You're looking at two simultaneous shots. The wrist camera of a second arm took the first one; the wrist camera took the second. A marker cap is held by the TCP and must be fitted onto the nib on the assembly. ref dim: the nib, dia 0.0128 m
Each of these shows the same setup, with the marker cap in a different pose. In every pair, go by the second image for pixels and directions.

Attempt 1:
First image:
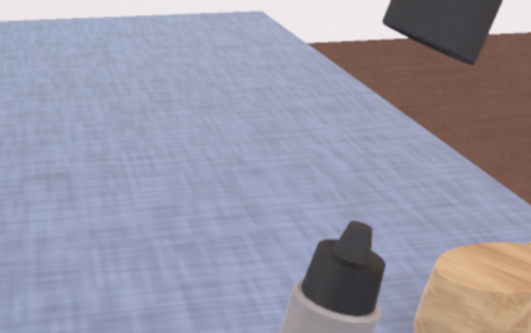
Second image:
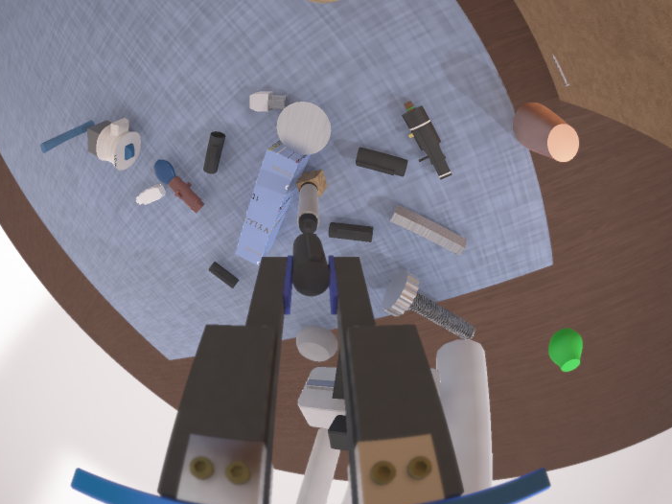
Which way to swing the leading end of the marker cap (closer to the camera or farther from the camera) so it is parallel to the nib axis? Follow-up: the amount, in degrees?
12° closer
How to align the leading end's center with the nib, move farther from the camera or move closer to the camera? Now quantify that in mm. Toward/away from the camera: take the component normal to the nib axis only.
5 mm farther
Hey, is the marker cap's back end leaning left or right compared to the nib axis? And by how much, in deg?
3° right

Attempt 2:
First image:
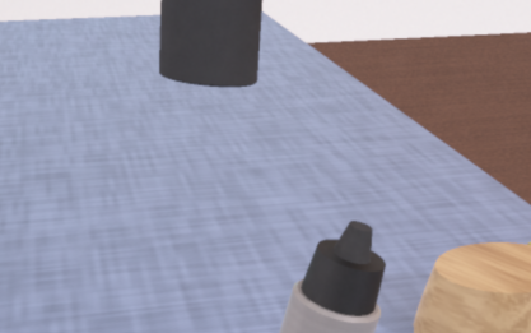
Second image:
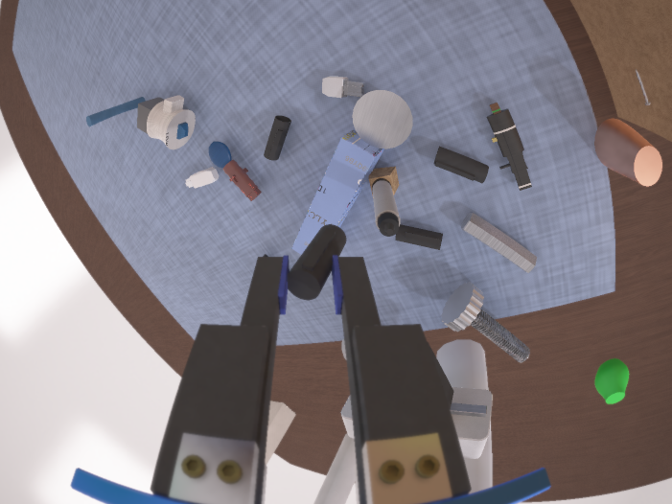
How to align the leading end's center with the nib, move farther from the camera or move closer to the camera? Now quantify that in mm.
3 mm farther
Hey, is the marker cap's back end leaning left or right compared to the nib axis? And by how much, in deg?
11° left

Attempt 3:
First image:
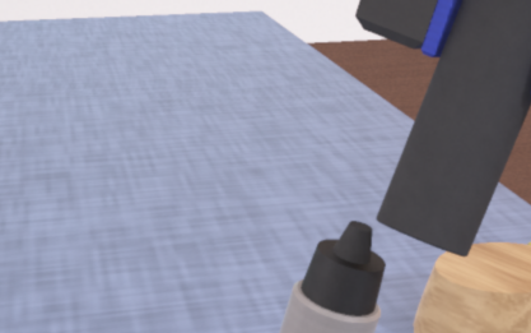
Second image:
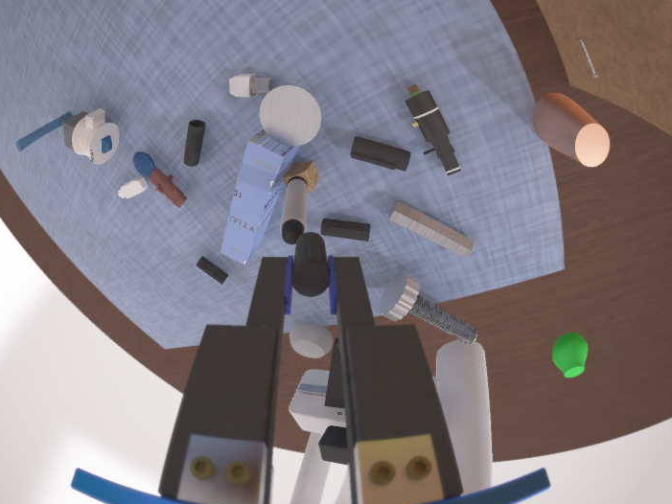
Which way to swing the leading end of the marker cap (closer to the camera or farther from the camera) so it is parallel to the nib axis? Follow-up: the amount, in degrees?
16° closer
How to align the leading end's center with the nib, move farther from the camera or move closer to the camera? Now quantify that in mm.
1 mm closer
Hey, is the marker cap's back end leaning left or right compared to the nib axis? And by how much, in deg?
1° left
